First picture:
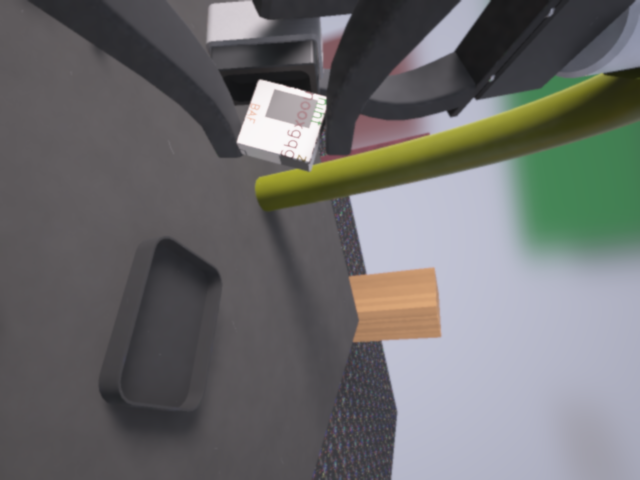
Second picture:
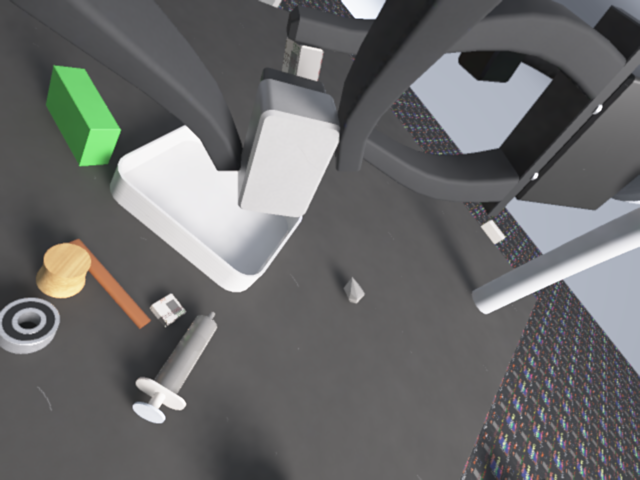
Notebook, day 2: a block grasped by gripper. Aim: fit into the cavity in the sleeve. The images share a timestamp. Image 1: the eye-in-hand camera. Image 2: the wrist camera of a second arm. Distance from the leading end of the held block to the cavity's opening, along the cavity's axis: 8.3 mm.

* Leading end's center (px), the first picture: (295, 95)
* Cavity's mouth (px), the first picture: (267, 87)
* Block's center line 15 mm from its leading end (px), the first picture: (279, 140)
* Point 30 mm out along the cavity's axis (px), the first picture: (266, 173)
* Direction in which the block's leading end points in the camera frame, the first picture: [0.28, -0.94, 0.18]
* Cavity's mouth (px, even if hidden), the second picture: (280, 121)
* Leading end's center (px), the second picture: (305, 85)
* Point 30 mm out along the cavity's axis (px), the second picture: (274, 72)
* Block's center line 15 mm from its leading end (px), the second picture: (295, 74)
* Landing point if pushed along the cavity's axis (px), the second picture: (308, 99)
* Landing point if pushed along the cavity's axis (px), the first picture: (294, 71)
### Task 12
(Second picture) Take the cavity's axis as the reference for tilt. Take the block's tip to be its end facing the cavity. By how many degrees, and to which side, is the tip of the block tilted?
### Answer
9.4° to the right
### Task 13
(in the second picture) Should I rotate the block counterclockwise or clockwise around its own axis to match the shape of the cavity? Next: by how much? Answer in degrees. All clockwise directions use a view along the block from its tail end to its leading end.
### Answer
3.8° counterclockwise
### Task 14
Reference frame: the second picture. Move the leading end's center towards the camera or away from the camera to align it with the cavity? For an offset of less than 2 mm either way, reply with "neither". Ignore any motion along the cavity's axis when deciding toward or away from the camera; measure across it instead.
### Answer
Away
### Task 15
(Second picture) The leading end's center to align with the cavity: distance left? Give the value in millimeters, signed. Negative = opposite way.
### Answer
+9.7
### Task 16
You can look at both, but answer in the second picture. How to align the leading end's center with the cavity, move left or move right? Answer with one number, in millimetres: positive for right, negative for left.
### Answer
-9.7
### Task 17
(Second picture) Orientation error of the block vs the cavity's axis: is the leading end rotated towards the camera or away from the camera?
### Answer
Towards
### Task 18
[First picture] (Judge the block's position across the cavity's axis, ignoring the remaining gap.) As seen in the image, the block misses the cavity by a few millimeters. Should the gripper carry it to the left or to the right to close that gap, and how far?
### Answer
To the left, 8.4 mm
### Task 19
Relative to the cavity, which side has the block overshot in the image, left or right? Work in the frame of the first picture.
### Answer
Right
